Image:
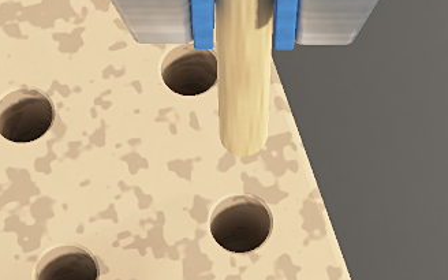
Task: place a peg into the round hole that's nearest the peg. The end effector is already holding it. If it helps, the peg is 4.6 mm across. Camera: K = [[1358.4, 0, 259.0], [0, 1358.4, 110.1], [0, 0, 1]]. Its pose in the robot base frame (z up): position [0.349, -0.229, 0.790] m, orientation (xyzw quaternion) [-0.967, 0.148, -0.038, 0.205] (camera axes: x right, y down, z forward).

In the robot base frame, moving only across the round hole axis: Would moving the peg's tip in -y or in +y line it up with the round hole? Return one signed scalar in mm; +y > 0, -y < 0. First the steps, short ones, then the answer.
Move right ≈ -0.3 mm, along [0.95, -0.30, 0.00]
Move away from the camera ≈ -3.8 mm, along [0.30, 0.95, 0.00]
y: -0.3 × -0.3 + -3.8 × 0.95 = -3.5 mm
=> -3.5

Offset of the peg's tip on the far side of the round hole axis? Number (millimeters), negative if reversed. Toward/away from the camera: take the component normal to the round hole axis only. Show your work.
Tip at (243, 135), round hole at (240, 222)
Gap along the axis ≈ 14.3 mm
Pushed straight in, it lands at (243, 188)
Its miss has a component of 34.2 px away from the camera
Scale that way ≈ 9.02 px/mm
Offset = 34.2 / 9.02 = 3.8 mm
=> 3.8

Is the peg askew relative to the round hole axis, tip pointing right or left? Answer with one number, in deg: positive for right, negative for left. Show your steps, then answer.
Tip at (243, 135)
20 mm back along its center line: (243, 39)
If it were straight, that would be at (243, 39)
The difference has a component of 0.0 px left
At about 12.21 px/mm, that's 0.0 / 12.21 = 0.0 mm
Its top leans asin(0.0 / 20) = 0° that way
=> 0

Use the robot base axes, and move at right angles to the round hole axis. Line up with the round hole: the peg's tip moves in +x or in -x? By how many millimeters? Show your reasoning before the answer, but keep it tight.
Move right ≈ -0.3 mm, along [0.95, -0.30, 0.00]
Move away from the camera ≈ -3.8 mm, along [0.30, 0.95, 0.00]
x: -0.3 × 0.95 + -3.8 × 0.3 = -1.4 mm
=> -x, 1.4 mm

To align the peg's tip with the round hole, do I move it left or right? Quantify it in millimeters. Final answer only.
Left, 0.3 mm

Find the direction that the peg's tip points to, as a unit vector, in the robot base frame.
[0.00, 0.00, -1.00]

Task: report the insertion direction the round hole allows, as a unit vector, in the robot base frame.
[0.00, 0.00, -1.00]

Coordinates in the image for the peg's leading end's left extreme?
(219, 135)

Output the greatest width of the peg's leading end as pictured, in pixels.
48 px

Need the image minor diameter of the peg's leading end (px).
44 px

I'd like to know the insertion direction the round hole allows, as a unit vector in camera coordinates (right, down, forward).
[-0.01, 0.41, 0.91]

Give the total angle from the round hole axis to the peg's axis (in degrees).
0°
